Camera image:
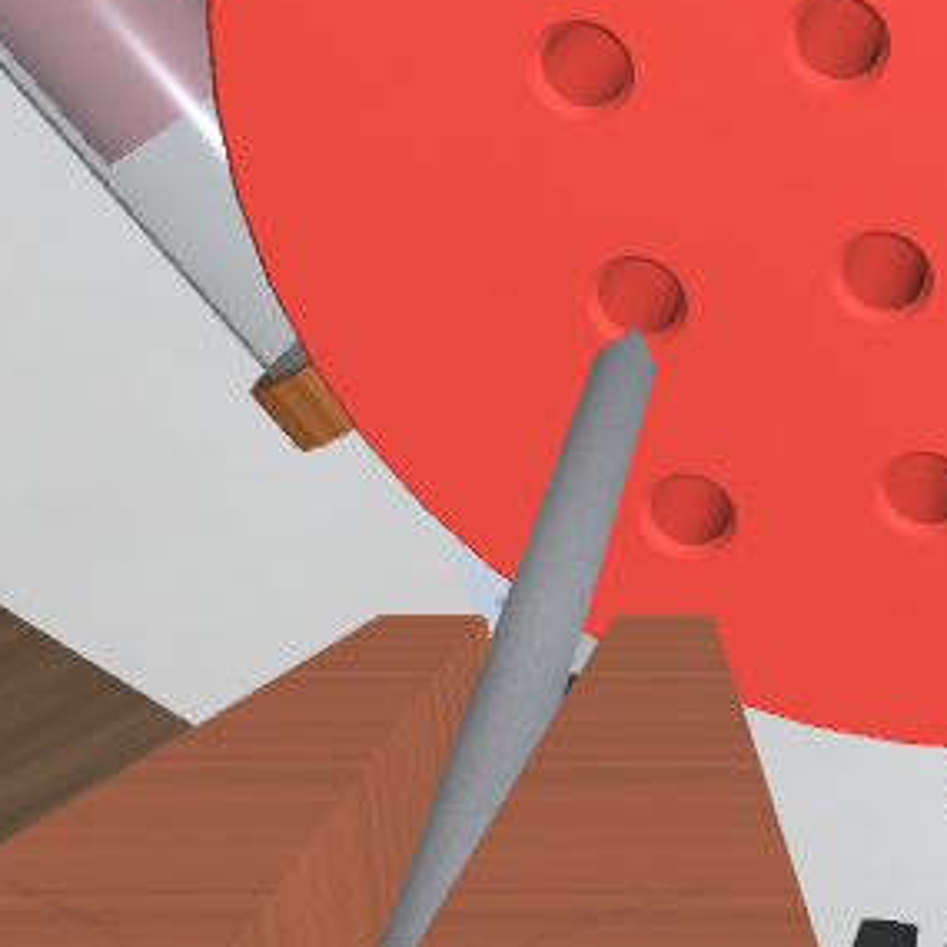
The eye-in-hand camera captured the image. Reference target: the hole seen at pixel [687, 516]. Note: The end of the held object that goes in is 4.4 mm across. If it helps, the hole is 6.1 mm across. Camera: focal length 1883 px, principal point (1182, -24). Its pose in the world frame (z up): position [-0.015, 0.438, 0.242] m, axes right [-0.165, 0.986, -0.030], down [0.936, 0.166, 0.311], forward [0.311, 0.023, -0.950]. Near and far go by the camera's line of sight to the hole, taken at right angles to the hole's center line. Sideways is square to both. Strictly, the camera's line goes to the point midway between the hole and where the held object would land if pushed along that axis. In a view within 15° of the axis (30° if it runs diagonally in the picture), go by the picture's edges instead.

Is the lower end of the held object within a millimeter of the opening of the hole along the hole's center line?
Yes

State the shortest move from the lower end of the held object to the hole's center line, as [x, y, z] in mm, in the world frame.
[15.1, 5.1, 0.0]

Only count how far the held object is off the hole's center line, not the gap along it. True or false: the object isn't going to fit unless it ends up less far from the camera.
False

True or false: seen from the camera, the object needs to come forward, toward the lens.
False
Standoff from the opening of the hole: 0.2 mm

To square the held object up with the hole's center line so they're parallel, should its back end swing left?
Yes

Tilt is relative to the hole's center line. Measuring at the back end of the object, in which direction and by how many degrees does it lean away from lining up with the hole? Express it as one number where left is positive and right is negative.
-7°

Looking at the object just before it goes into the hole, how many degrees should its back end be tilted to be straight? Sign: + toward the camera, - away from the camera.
-9°

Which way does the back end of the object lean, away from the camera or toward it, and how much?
Toward the camera, 9 degrees.
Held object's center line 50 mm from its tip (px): (495, 762)
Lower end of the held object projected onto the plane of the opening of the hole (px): (636, 330)
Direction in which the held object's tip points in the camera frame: [-0.15, -0.23, 0.96]
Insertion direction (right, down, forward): [0.03, -0.31, 0.95]
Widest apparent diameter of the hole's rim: 81 px
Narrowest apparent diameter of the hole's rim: 67 px

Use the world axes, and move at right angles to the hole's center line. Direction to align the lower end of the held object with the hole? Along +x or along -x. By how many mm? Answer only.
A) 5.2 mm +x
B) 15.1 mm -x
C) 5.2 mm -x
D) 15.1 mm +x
D
